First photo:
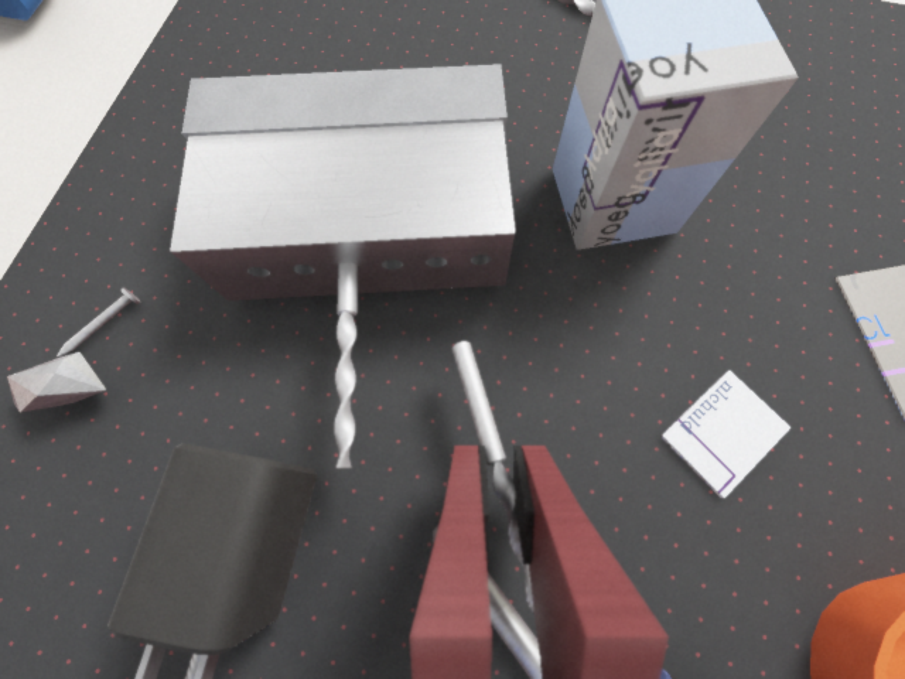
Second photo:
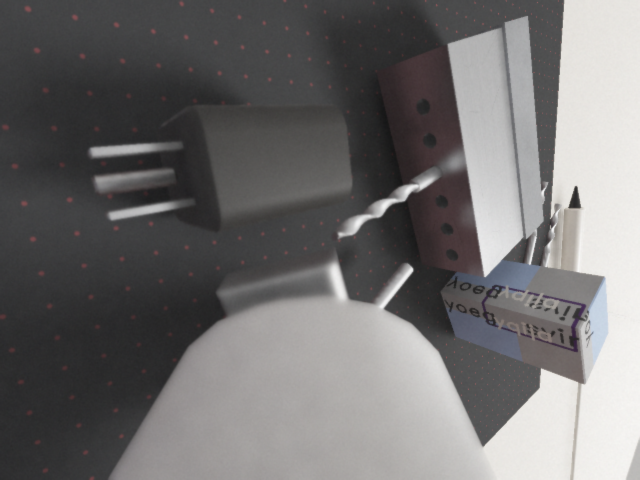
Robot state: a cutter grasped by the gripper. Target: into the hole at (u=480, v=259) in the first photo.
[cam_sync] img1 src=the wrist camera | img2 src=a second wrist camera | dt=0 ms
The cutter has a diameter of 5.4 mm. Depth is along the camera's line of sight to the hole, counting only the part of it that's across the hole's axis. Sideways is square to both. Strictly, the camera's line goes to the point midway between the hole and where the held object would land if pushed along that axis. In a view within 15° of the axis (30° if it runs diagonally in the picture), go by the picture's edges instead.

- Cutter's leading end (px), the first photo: (460, 344)
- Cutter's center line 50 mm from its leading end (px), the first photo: (514, 521)
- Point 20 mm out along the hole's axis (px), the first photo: (485, 322)
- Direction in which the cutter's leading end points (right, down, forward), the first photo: [-0.28, -0.91, 0.31]
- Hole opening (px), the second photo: (452, 254)
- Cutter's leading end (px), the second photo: (407, 266)
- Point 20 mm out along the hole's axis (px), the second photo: (426, 277)
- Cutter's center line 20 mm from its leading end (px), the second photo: (380, 300)
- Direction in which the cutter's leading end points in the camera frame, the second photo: [0.65, -0.65, 0.41]
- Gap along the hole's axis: 25 mm
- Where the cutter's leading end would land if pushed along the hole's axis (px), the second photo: (441, 239)
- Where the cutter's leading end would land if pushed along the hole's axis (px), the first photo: (455, 267)

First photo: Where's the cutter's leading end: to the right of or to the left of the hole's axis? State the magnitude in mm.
Left, 8 mm

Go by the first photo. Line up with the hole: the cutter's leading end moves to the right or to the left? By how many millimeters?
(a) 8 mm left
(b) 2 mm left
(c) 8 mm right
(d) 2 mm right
c

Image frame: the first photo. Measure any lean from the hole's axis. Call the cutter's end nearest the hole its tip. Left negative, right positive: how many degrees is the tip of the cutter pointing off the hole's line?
-12.8°

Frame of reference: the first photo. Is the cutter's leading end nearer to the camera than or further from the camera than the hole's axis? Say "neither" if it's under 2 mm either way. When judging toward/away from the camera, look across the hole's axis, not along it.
Further

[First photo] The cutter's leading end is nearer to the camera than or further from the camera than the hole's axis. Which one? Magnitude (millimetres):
Further, 4 mm

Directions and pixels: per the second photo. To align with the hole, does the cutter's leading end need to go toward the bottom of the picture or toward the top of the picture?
Down
